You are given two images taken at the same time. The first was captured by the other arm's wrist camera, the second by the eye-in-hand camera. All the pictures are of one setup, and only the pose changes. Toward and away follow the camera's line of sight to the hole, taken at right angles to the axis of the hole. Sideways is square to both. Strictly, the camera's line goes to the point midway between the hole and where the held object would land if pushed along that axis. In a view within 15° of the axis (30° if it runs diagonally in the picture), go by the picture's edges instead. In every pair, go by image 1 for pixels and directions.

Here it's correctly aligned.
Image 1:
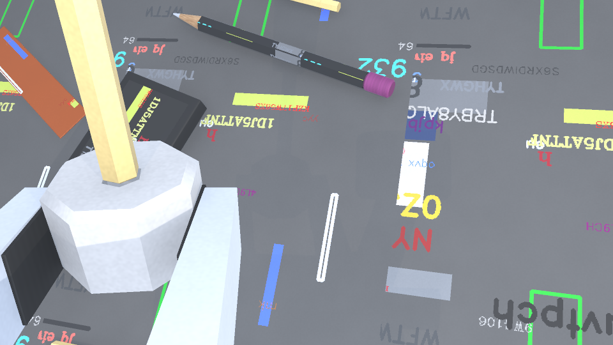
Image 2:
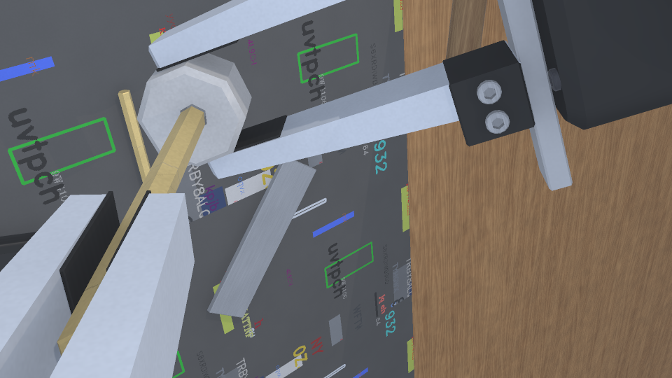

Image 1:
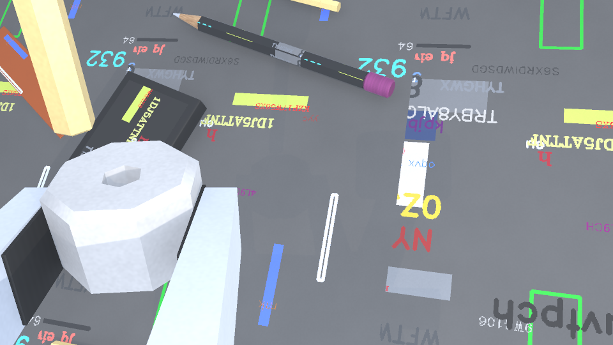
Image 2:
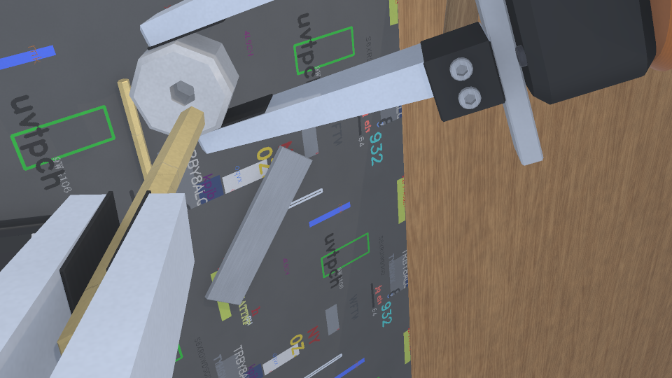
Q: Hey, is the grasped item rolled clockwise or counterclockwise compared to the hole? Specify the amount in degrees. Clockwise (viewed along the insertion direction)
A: 0°

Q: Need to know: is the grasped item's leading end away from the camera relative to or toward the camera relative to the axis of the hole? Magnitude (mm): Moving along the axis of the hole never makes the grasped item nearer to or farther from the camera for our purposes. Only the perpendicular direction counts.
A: Toward, 2 mm
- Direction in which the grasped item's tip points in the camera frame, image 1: [0.03, 0.85, 0.53]

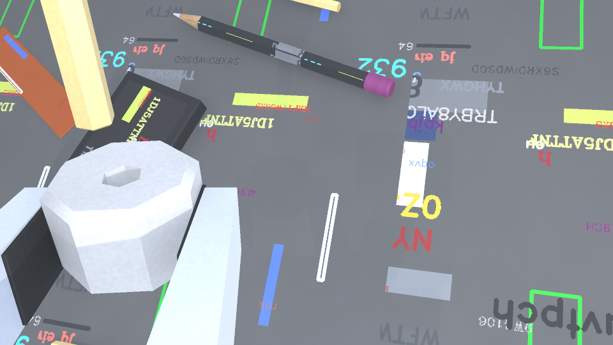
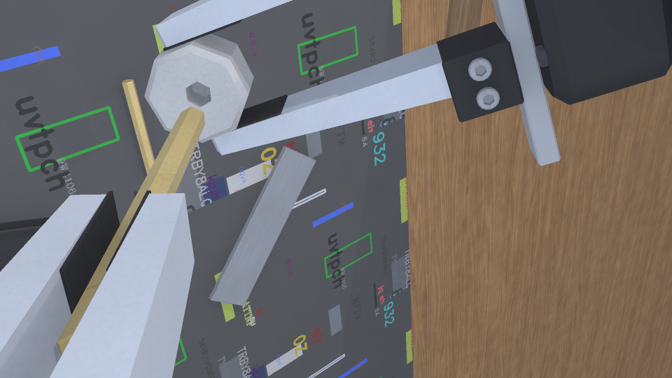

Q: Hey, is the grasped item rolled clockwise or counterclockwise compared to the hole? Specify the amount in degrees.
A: 0°

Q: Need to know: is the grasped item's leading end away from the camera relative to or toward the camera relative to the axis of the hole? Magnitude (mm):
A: Away, 2 mm
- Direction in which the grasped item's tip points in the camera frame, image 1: [0.03, 0.85, 0.53]

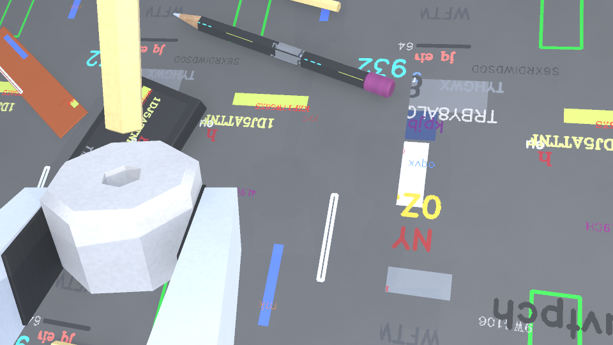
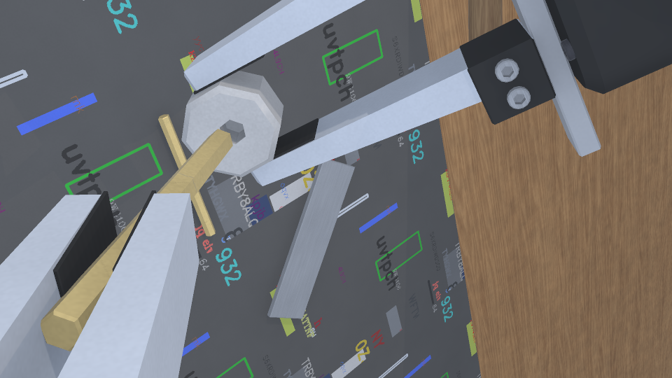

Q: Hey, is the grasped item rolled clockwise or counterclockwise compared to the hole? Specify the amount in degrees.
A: Counterclockwise, 1°
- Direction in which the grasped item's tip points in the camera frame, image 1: [-0.12, 0.86, 0.49]

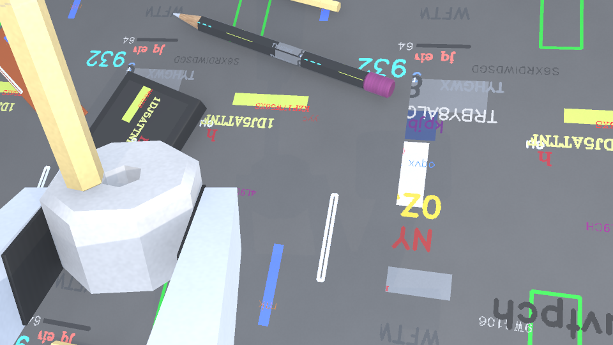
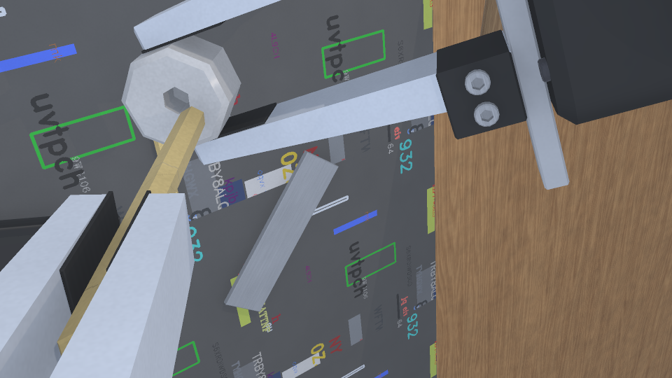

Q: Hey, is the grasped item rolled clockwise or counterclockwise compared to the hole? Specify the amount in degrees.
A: 0°
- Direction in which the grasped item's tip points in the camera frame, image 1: [0.06, 0.81, 0.59]
